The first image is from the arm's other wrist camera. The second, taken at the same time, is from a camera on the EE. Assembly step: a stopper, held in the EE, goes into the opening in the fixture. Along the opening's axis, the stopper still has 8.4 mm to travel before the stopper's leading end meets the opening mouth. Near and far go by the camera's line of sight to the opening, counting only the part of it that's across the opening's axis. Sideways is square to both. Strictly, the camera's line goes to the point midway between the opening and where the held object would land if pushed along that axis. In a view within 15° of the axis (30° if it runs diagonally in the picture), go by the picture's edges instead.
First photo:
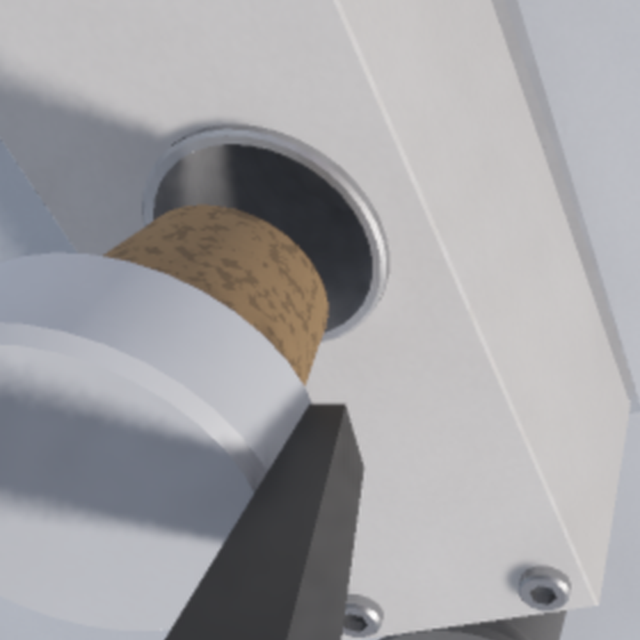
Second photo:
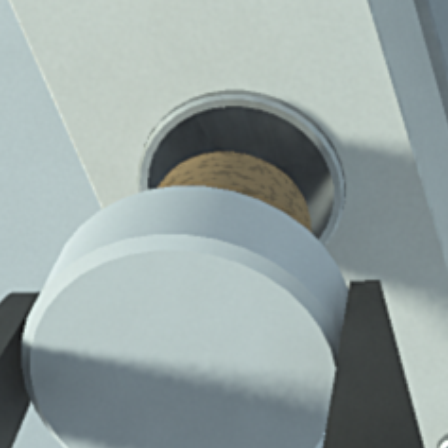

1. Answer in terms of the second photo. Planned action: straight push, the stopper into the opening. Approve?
Yes. It's lined up and straight, so slide it straight in.
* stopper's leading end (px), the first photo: [233, 290]
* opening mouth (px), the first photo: [264, 246]
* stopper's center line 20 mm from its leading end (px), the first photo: [138, 417]
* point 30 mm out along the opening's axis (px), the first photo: [127, 427]
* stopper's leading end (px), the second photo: [231, 224]
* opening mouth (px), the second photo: [241, 191]
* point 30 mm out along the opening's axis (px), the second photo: [201, 330]
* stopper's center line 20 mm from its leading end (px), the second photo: [203, 320]
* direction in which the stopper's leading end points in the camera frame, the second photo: [-0.06, -0.51, 0.86]
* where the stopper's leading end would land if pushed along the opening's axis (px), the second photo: [241, 190]
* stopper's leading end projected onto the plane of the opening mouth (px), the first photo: [265, 248]

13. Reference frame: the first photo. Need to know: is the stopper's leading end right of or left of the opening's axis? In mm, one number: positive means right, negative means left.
+0.1
